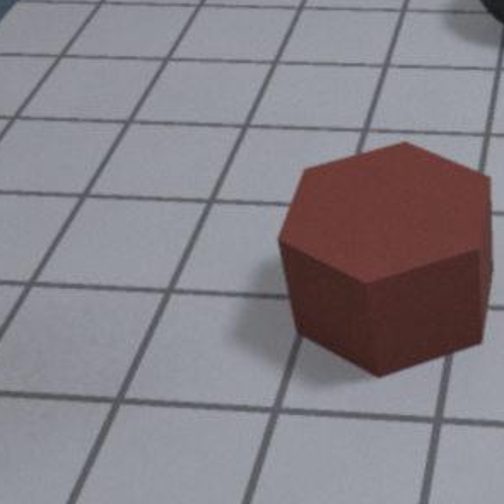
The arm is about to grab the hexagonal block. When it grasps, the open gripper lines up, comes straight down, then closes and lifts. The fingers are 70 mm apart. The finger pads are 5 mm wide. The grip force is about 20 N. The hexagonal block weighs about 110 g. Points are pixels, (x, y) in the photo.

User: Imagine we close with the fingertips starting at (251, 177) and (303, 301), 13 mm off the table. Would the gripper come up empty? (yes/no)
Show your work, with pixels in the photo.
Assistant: Way in: a finger hits the hexagonal block at (300, 235).
Answer: yes
